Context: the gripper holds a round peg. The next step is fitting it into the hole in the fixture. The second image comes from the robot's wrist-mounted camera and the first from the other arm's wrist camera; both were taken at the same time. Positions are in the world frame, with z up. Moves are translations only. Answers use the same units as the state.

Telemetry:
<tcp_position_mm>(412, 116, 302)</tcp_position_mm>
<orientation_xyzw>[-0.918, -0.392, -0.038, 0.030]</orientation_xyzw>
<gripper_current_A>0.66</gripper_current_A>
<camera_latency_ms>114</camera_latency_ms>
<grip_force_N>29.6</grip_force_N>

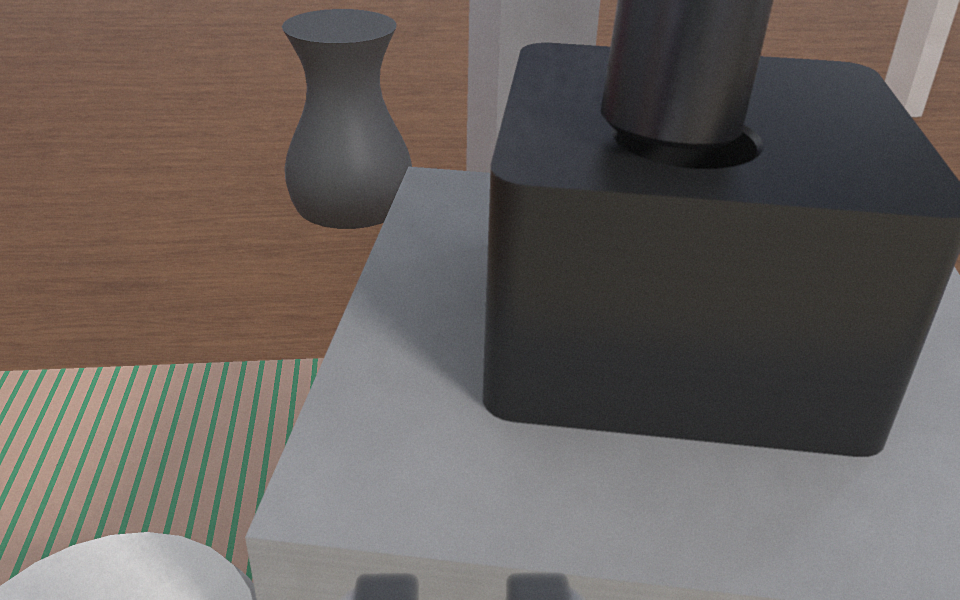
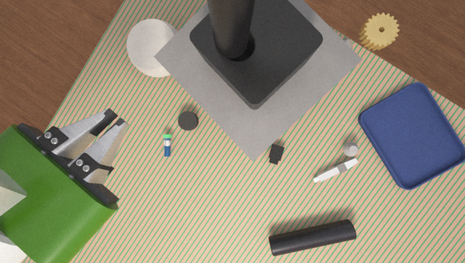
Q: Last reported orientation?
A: [-0.918, -0.392, -0.038, 0.030]
